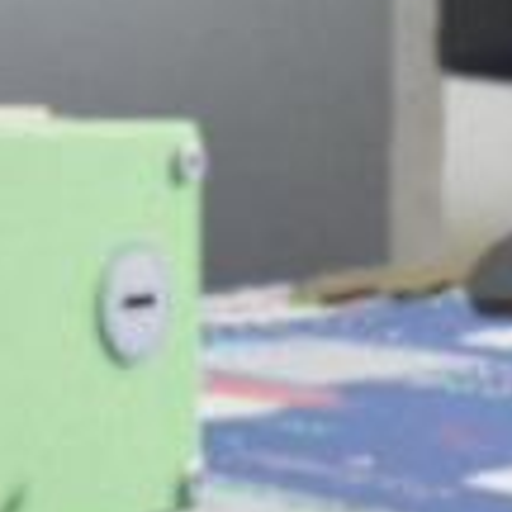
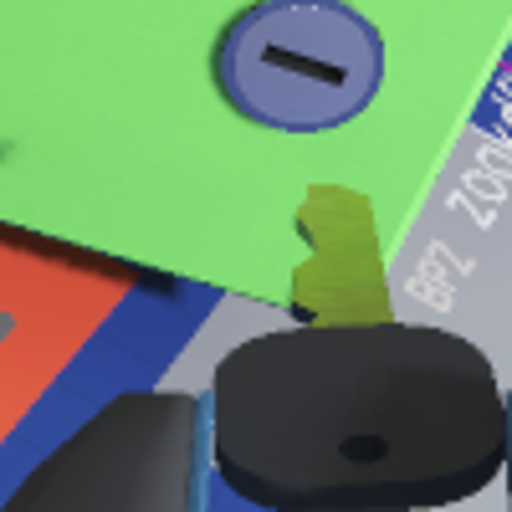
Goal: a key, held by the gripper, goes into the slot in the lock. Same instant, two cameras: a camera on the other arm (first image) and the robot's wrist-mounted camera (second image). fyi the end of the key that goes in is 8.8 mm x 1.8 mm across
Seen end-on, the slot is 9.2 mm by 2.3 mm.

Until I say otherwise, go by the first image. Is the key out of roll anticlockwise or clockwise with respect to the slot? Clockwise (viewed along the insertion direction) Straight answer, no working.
Anticlockwise
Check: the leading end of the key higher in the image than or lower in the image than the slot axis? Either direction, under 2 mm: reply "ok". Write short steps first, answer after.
Leading end at x=291, y=299, slot at x=138, y=301
Gap along the axis ≈ 24.1 mm
Pushed straight in, it lands at x=141, y=293
Its miss has a component of 8.3 px toward the top of the picture
Scale that way ≈ 7.08 px/mm
Offset = 8.3 / 7.08 = 1.2 mm
=> ok
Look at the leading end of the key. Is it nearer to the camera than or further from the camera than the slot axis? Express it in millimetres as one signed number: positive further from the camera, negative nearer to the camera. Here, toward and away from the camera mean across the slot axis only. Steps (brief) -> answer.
The first image: leading end at x=291, y=299, slot at x=138, y=301
The second image: leading end at x=321, y=192, slot at x=303, y=65
Let g be the gap along the axis, d the offset away from the first image's camera, and s the offset downward in the first image
s ≈ -1.2 mm
In the first image it looks 20.7 mm out along the axis: 0.84 g + 0.54 d = 20.7
In the second image it looks 1.4 mm across the axis (right is positive): 0.88 d - 0.48 s = 1.4
Solving: g = 24.0 mm, d = 0.9 mm
=> 0.9
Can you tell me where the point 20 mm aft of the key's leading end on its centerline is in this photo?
x=426, y=281
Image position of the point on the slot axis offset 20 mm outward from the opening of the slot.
x=261, y=306
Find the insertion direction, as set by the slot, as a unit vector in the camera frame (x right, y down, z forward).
[-0.86, -0.08, 0.50]
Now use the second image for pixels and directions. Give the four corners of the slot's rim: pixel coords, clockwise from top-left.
x=267, y=43, x=348, y=70, x=340, y=87, x=259, y=60
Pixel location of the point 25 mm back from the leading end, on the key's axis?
x=342, y=326
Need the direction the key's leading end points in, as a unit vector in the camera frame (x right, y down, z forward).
[-0.09, -0.47, 0.88]
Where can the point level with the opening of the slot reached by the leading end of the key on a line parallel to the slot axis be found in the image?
x=316, y=60
